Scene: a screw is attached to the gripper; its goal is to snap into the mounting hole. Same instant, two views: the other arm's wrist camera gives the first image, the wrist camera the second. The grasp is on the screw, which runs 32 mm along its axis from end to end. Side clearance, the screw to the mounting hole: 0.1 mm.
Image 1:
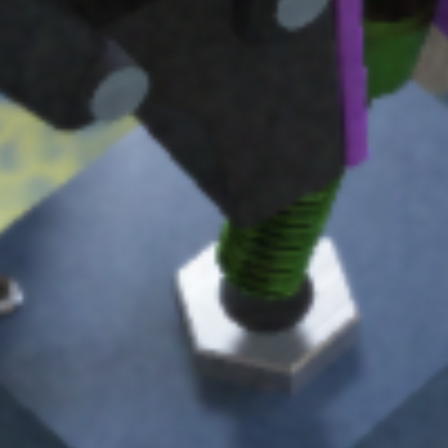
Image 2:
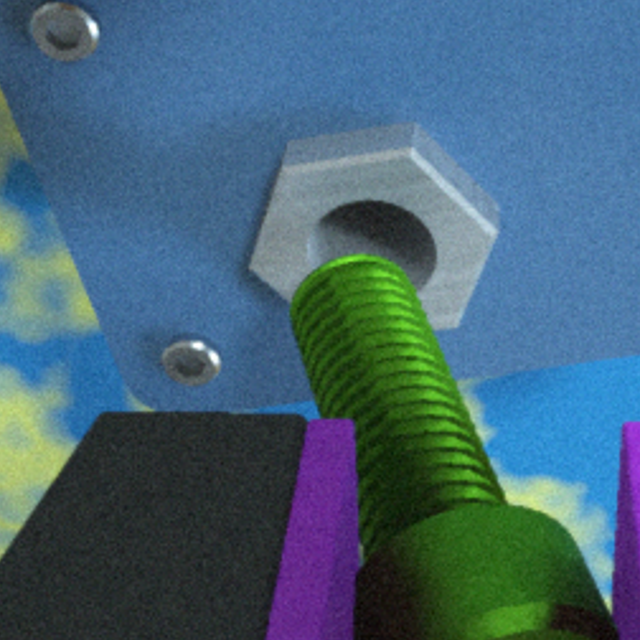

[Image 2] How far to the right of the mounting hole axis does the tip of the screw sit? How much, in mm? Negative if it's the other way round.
-0.9
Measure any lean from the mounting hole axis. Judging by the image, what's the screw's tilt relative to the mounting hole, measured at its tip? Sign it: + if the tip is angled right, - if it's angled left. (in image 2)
-17°
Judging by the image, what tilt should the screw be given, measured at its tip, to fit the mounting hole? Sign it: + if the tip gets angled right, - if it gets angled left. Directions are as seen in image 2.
17°
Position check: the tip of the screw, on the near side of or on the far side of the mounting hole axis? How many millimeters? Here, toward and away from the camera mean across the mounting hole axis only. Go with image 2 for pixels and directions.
Far side, 0.5 mm
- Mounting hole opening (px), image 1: (266,293)
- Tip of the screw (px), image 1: (259,266)
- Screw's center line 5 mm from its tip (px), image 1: (274,224)
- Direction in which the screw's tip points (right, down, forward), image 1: [-0.24, 0.79, 0.57]
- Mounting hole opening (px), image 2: (372,254)
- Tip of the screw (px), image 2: (351,303)
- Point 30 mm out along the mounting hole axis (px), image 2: (326,613)
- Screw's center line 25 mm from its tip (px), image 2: (463,601)
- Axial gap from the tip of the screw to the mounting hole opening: 4.8 mm
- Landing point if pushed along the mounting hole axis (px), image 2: (357,258)
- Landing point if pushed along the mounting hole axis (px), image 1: (259,301)
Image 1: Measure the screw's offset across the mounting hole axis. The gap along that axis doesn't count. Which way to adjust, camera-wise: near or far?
Far.
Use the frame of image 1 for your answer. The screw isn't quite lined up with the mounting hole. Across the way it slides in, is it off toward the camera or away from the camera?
toward
